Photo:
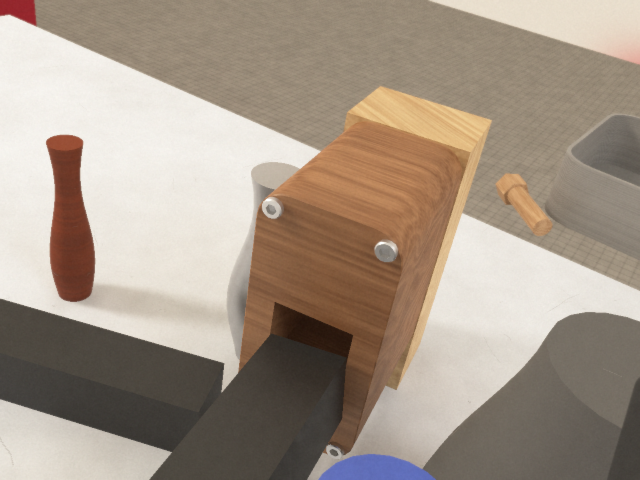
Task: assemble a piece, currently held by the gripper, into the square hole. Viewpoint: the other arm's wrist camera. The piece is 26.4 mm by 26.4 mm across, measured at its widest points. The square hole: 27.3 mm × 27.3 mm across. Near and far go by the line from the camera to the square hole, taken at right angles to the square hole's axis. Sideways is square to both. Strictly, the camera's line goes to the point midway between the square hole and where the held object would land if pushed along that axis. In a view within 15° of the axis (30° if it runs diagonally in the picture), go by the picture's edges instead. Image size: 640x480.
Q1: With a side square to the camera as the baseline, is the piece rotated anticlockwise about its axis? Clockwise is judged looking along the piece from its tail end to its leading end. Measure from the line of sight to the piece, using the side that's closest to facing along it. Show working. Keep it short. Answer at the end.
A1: Across its leading end, its midline runs from (271, 364) to (344, 389)
Square to the camera, that would run from (274, 353) to (340, 400)
So it's rolled about 24° anticlockwise
Final answer: Yes
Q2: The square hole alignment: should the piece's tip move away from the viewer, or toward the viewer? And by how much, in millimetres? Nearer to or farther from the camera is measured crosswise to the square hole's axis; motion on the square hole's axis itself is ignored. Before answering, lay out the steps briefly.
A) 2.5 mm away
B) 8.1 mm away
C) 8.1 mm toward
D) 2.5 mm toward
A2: Leading end at (307, 376), square hole at (307, 350)
Gap along the axis ≈ 1.8 mm
Pushed straight in, it lands at (309, 373)
Its miss has a component of 17.3 px away from the viewer
Scale that way ≈ 2.13 px/mm
Offset = 17.3 / 2.13 = 8.1 mm
Final answer: C
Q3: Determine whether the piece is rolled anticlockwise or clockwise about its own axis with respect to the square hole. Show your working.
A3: Across its leading end, its midline runs from (271, 364) to (344, 389)
Matched to the square hole, that would run from (271, 360) to (343, 393)
So it's rolled about 7° anticlockwise
Final answer: Anticlockwise
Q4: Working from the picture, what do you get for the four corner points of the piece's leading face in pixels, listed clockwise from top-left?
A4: (271, 333), (346, 357), (342, 418), (271, 393)
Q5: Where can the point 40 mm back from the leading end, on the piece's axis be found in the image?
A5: (245, 465)
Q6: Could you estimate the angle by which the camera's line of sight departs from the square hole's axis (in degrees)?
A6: 46 degrees
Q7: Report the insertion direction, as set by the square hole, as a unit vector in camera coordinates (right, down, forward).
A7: [0.41, -0.45, 0.79]
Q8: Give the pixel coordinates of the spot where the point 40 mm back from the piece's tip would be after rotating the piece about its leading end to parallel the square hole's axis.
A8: (245, 465)
